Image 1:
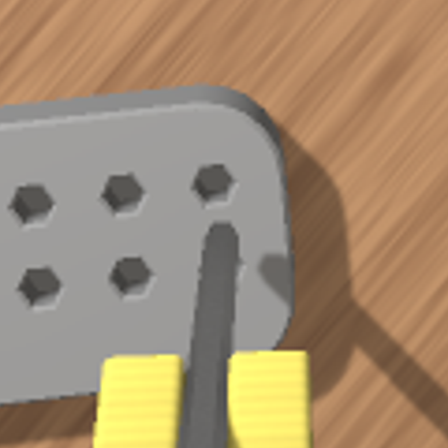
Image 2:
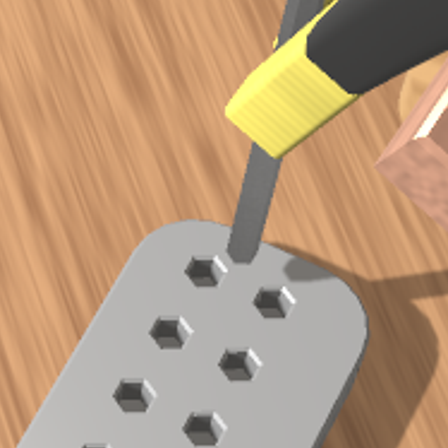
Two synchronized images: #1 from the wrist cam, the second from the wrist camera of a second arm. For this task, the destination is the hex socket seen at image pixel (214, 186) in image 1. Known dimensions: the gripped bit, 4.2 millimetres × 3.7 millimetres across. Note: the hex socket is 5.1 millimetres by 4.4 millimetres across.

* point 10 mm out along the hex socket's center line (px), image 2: (215, 231)
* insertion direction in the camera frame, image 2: [-0.01, 0.45, 0.89]
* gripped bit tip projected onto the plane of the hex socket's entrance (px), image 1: (223, 217)
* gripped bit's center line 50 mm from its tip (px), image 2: (303, 10)
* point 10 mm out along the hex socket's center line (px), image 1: (211, 214)
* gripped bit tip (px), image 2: (241, 253)
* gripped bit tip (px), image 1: (221, 236)
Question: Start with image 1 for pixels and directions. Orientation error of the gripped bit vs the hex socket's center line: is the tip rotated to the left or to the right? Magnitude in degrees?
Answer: 0°
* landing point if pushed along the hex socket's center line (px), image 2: (235, 279)
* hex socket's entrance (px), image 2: (206, 271)
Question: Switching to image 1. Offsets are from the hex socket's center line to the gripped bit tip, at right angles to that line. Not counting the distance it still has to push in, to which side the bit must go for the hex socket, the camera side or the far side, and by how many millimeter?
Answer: To the camera side, 3.8 mm.
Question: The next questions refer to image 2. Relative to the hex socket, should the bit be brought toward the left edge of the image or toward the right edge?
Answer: It should be brought toward the left edge.
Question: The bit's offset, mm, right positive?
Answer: 4.1 mm
